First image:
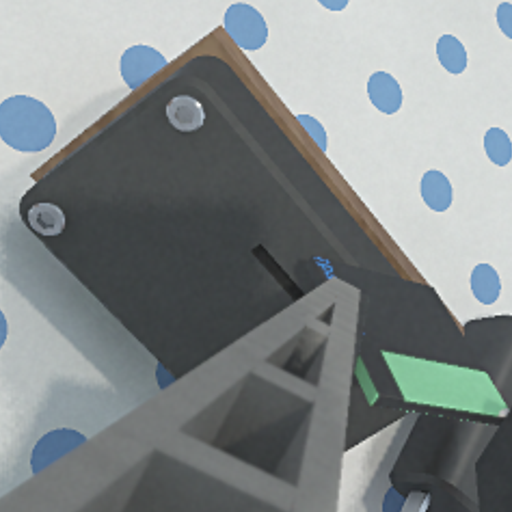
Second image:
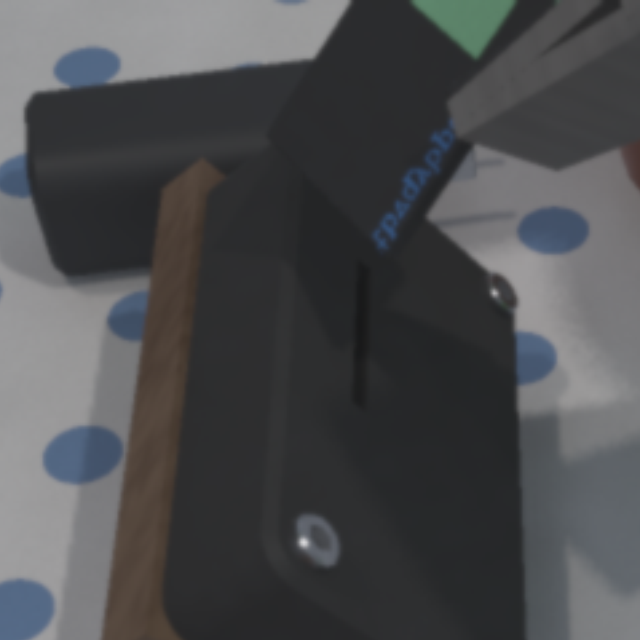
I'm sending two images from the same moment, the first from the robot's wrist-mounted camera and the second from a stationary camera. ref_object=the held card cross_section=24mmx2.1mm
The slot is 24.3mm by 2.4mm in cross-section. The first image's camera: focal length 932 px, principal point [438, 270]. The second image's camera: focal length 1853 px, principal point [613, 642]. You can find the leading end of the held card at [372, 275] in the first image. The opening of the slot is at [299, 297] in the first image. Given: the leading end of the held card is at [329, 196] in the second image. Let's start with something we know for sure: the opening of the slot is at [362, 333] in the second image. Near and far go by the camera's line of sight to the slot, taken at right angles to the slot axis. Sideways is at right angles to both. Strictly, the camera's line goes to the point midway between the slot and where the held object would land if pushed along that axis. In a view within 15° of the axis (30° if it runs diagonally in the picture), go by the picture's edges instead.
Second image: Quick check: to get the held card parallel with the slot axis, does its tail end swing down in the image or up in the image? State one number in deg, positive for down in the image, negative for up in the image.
+20
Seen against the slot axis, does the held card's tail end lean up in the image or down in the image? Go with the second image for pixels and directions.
Up
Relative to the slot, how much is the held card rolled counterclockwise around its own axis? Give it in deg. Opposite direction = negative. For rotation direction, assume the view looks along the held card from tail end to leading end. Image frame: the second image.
+25
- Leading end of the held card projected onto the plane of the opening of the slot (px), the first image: [375, 247]
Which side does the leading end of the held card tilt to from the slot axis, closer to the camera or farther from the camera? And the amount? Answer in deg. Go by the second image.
Closer, 15°
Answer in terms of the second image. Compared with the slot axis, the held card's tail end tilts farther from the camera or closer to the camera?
Farther
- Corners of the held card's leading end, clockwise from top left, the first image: [311, 254], [433, 286], [427, 295], [305, 264]
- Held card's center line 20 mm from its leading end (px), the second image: [430, 43]
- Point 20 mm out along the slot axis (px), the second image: [488, 248]
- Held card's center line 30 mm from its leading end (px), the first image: [440, 402]
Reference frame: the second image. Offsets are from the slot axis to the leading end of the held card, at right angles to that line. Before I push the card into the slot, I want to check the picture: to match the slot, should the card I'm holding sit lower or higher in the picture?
lower
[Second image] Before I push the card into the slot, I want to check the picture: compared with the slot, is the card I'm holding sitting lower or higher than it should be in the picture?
higher
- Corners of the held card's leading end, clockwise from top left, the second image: [264, 136], [277, 141], [396, 260], [384, 255]
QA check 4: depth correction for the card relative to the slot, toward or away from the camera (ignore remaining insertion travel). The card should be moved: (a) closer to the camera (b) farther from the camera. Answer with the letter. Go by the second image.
b
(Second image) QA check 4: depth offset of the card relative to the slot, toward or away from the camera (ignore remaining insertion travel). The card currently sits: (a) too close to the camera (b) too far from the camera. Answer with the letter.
a
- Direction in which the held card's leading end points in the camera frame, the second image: [-0.59, 0.75, 0.30]
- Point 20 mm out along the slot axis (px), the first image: [284, 354]
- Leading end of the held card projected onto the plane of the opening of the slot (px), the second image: [256, 250]
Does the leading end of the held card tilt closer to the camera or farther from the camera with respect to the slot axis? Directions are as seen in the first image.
Closer
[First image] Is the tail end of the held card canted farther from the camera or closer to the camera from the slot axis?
Farther
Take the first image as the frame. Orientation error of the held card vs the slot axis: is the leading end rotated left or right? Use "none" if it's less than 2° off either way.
Left
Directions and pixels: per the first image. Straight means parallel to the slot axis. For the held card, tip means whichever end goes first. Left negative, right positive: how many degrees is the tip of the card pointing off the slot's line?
-24°
